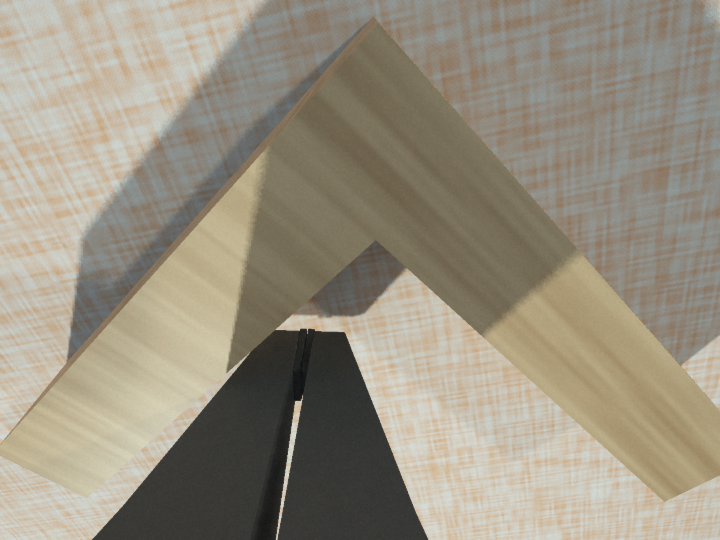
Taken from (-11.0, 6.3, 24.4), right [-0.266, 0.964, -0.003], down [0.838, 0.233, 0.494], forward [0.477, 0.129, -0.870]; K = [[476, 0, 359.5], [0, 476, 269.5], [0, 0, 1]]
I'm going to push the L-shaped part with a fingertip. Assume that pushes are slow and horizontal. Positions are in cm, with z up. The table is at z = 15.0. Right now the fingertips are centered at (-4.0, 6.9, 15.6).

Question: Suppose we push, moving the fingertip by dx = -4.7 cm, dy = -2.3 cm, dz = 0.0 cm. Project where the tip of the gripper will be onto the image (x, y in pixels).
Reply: (238, 113)

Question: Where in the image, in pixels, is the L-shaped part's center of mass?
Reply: (376, 300)

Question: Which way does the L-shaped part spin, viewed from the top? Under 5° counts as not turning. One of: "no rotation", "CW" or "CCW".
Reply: CW

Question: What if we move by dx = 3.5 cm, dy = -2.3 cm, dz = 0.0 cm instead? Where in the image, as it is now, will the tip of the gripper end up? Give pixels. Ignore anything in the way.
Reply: (194, 426)

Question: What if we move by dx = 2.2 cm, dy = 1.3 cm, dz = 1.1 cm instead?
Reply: (335, 456)
